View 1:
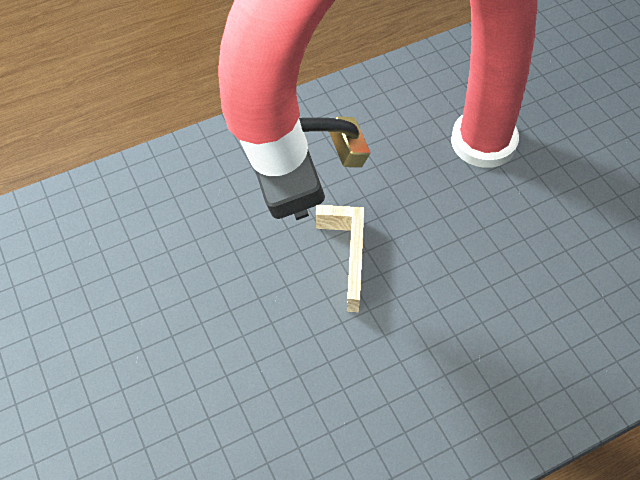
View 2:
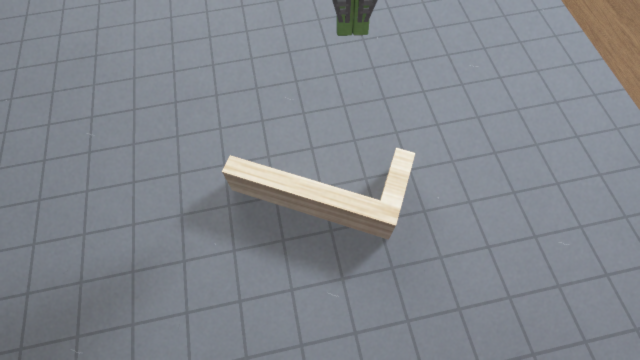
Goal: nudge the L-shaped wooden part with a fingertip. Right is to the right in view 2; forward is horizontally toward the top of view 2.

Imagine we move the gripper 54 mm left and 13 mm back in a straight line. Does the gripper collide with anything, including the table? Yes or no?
No
